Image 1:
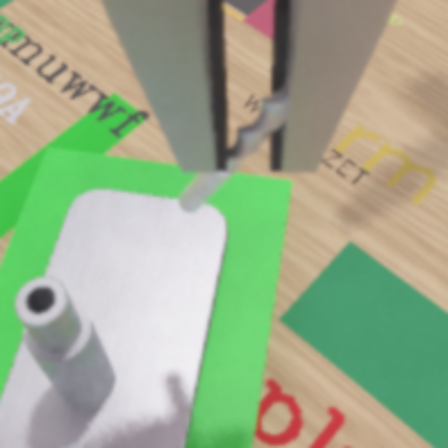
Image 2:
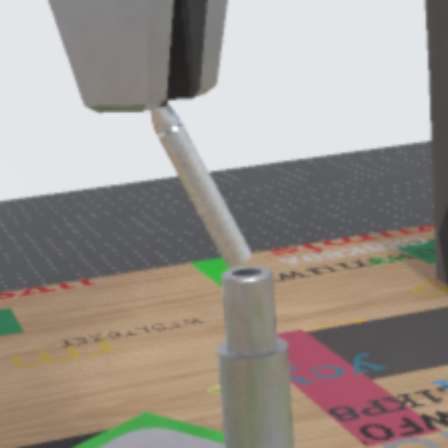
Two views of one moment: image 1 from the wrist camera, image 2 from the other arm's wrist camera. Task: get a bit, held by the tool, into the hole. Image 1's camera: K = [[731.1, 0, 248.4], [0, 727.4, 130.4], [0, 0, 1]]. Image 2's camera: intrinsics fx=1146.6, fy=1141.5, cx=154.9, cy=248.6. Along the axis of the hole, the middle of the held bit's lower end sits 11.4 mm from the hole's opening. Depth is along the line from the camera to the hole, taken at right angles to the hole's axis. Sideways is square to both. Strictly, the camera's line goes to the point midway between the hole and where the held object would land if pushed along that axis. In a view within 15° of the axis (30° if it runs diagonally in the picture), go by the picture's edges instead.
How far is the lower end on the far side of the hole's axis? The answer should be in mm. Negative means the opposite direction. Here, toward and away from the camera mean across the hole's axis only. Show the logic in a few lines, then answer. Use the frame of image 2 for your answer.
Image 2: lower end at [240, 261], hole at [246, 272]
Image 1: lower end at [189, 202], hole at [40, 299]
Let g be the gap along the axis, d the offset away from image 2's camera, and s the offset to the right in image 2
s ≈ -1.0 mm
In image 2 it looks 1.9 mm out along the axis: 0.96 g + 0.27 d = 1.9
In image 1 it looks 33.2 mm across the axis (right is positive): -1.0 d + 0.09 s = 33.2
Solving: g = 11.3 mm, d = -33.3 mm
Final answer: -33.3

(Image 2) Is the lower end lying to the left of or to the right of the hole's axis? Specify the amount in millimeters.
1.0 mm left

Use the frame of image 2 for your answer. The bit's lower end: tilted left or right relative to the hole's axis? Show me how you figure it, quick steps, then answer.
Lower end at [240, 261]
20 mm back along its center line: [187, 161]
If it were straight, that would be at [231, 145]
The difference has a component of 45.4 px left
At about 6.08 px/mm, that's 45.4 / 6.08 = 7.5 mm
Its top leans asin(7.5 / 20) = 22° that way, so its lower end points right
Final answer: right

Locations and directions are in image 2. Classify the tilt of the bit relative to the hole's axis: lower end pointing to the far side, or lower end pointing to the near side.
far side
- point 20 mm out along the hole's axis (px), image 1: [14, 253]
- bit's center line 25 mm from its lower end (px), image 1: [223, 165]
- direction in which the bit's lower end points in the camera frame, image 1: [-0.30, 0.34, 0.89]
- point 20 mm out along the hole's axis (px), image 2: [239, 174]
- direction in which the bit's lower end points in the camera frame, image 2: [0.46, 0.83, 0.33]
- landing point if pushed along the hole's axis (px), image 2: [245, 325]
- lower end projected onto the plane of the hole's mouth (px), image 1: [192, 230]

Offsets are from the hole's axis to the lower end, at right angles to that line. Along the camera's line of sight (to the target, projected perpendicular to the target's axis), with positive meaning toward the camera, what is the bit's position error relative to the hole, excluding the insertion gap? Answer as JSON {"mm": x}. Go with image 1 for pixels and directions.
{"mm": -3.7}

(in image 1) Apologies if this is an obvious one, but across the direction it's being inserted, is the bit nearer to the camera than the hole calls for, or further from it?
further
